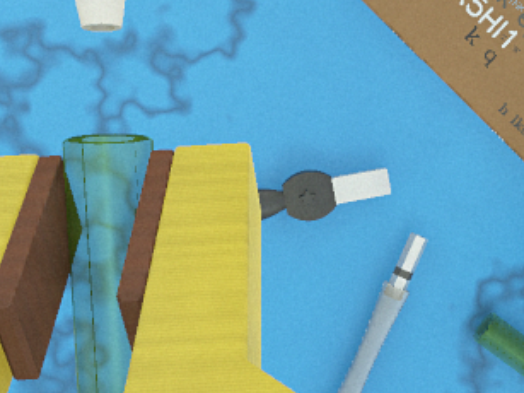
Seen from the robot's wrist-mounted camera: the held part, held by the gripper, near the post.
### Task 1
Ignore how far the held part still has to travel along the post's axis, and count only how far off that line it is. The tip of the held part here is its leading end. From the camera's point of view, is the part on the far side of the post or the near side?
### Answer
The far side
